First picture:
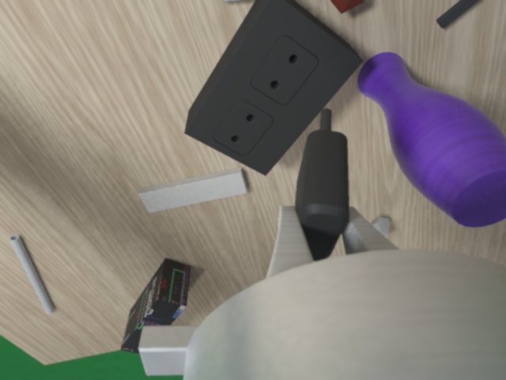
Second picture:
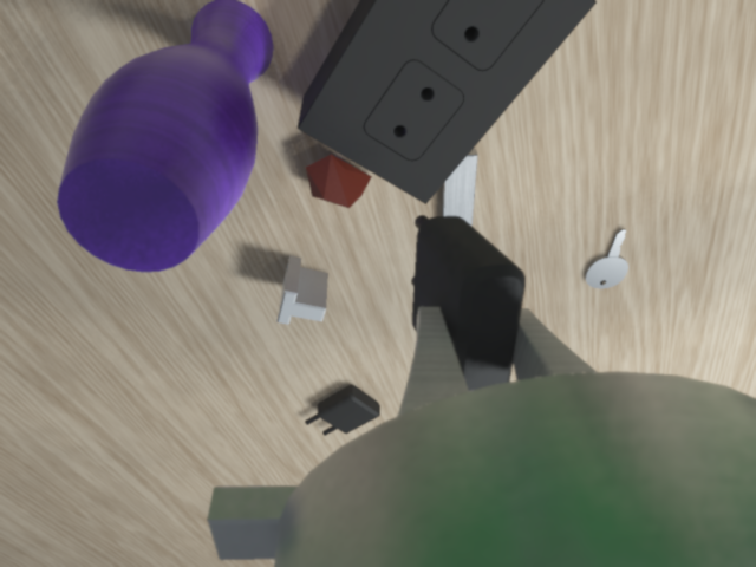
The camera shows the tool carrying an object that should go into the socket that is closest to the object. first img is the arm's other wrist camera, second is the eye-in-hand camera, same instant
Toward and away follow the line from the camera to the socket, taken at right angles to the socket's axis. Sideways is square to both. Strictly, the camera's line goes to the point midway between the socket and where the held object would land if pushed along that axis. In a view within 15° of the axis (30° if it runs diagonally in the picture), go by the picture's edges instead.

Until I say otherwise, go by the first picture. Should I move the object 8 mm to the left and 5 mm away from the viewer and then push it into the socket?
Not yet. Tilt the object's tail end 16° to the right and 9° toward the viewer, pivoting on its tip. Turn it 31° clockwise, as seen from its tail end. Then make that move, and slide it straight in.
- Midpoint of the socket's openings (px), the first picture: [284, 72]
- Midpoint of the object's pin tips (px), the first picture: [321, 129]
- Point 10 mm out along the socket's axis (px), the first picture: [286, 78]
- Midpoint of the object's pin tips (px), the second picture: [419, 251]
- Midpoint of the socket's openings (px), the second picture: [413, 113]
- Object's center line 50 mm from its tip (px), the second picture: [486, 337]
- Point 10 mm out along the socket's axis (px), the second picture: [415, 123]
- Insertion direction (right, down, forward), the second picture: [-0.03, -0.65, 0.76]
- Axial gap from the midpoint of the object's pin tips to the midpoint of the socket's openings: 85 mm
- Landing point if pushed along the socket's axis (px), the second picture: [400, 131]
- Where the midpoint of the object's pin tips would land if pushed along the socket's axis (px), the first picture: [293, 59]
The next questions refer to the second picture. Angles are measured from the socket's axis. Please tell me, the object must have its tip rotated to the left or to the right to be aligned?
To the right.
